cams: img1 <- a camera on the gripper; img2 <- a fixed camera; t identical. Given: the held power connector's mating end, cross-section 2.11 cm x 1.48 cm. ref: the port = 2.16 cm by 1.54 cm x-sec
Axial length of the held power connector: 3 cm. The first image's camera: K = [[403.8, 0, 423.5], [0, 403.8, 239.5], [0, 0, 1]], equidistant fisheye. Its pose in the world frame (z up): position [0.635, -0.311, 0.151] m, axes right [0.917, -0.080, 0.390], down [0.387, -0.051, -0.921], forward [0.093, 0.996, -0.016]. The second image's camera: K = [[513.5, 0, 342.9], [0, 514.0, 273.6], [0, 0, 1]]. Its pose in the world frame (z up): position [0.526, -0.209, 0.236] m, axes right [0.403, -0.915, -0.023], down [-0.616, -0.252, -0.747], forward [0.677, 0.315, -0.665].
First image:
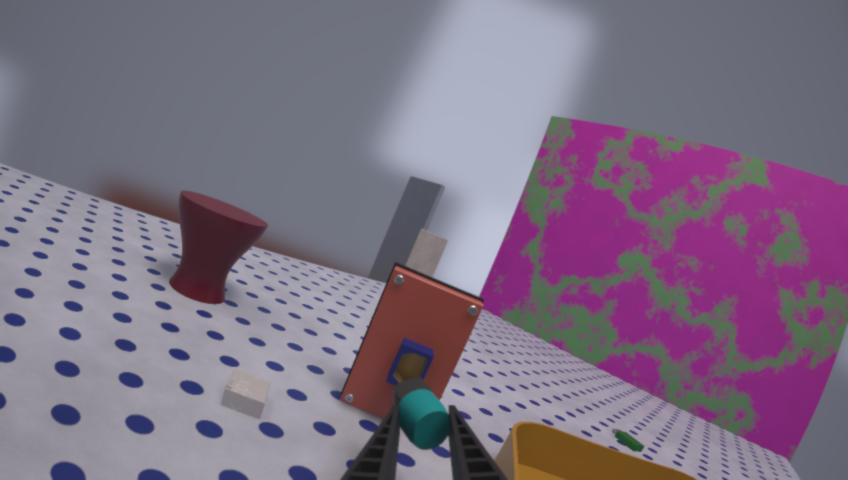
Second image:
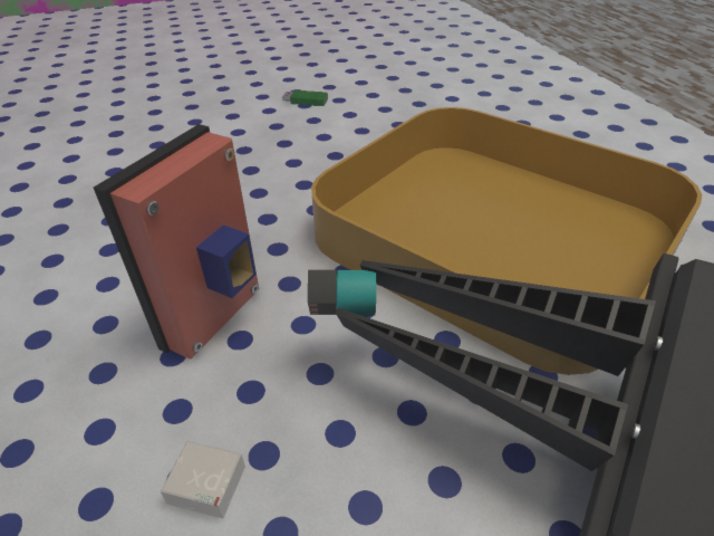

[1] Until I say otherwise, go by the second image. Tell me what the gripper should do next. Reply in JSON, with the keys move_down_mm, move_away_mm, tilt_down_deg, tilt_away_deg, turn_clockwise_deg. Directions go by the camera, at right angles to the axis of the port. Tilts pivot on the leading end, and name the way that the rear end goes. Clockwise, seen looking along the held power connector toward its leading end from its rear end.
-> {"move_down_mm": -0.7, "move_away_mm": -0.8, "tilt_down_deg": 21, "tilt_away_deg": -20, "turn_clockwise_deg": 23}

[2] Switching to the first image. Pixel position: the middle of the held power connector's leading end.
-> (405, 396)

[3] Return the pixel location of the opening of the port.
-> (409, 369)

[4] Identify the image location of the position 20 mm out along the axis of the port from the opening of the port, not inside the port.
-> (408, 381)

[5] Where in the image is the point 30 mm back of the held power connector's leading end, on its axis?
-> (432, 430)

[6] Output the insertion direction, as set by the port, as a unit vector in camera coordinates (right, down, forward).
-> [0.01, -0.01, 1.00]

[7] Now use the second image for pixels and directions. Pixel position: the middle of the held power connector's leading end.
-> (309, 294)

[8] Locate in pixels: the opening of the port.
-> (240, 266)

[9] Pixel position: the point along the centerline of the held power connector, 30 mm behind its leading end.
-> (374, 294)

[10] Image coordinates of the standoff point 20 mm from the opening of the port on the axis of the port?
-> (274, 279)

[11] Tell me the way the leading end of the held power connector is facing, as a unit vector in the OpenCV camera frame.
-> [-1.00, 0.00, 0.02]

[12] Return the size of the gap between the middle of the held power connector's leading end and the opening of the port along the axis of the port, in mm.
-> 39.6 mm

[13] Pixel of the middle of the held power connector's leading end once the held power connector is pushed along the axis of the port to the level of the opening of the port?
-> (240, 268)

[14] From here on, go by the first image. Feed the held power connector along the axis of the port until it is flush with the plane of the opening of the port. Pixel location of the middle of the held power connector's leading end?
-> (409, 371)

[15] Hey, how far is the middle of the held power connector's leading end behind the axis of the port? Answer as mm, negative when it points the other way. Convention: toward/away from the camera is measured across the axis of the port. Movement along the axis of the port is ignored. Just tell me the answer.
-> 1.0

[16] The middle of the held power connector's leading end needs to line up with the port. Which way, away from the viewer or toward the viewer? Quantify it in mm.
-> Toward, 1.0 mm
